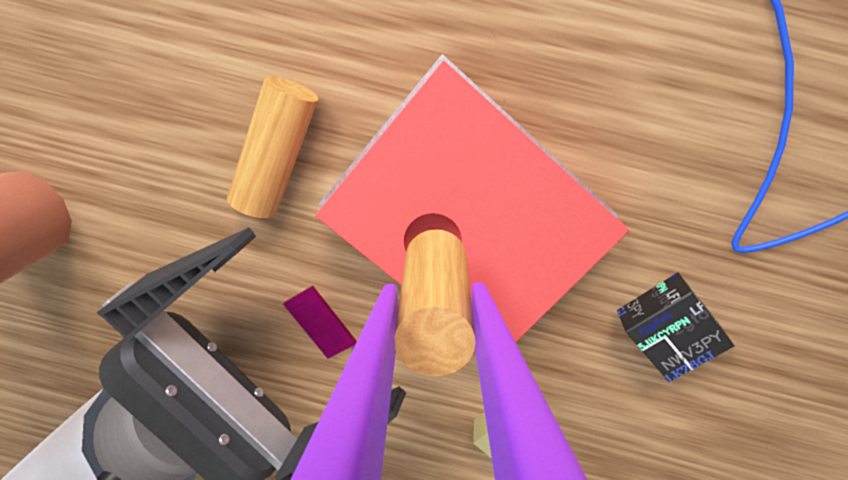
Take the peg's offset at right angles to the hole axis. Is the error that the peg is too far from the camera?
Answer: No
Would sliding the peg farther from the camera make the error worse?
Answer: No
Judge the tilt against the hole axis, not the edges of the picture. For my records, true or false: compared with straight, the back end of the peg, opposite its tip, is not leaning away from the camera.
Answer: False
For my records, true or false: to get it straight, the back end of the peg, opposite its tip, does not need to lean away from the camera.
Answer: True
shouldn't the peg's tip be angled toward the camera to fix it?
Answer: no
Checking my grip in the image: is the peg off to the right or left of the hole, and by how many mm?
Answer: Right, 1.3 mm
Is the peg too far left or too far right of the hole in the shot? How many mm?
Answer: Right, 1.3 mm
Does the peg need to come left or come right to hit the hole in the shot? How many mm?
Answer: Left, 1.3 mm
